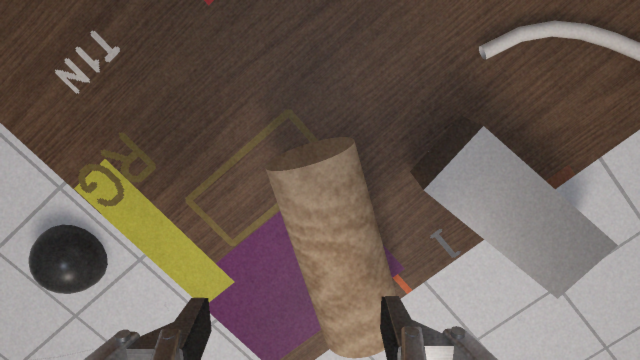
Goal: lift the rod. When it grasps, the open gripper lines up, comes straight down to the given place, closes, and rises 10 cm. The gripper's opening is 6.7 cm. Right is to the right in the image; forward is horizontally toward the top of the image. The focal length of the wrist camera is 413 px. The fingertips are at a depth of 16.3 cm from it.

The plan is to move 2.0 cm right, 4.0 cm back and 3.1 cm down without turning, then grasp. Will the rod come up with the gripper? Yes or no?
No

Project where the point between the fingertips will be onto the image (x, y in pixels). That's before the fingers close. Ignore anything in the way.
(341, 344)

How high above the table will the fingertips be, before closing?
1.9 cm

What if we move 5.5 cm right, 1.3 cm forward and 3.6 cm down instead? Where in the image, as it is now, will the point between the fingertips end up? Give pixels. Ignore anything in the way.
(415, 242)

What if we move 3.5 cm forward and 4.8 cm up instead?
(283, 311)

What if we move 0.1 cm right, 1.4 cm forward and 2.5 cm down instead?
(300, 252)

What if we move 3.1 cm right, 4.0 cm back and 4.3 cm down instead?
(361, 328)

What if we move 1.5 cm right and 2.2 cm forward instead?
(334, 264)
